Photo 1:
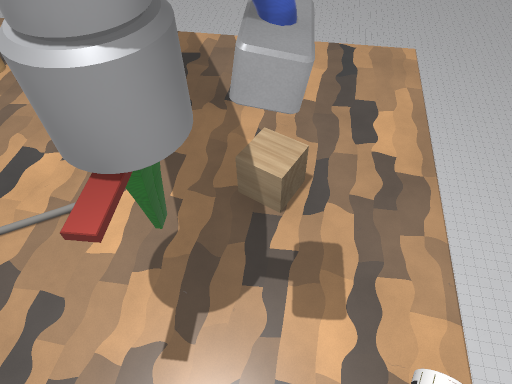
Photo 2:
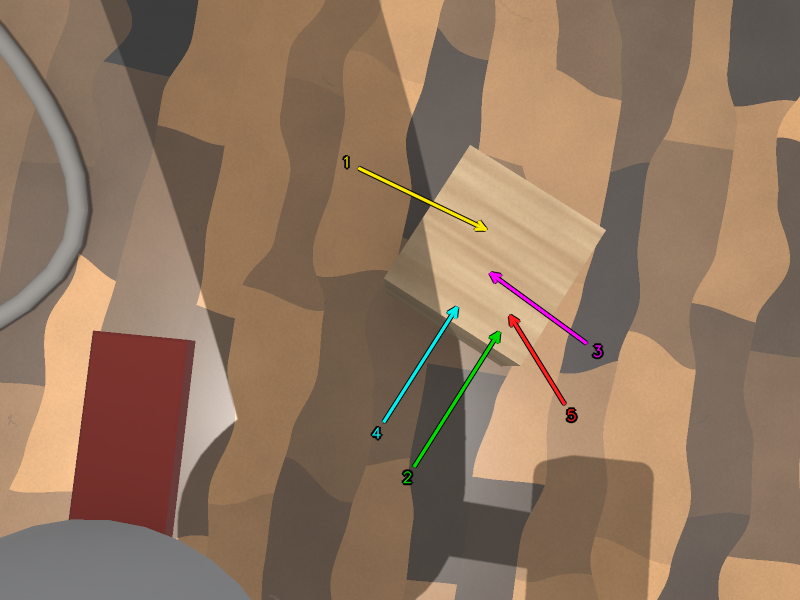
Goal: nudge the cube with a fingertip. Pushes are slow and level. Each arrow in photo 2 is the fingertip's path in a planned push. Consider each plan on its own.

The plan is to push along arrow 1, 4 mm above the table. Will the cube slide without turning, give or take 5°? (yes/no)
no

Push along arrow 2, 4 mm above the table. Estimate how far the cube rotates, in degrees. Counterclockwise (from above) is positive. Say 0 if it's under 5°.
25
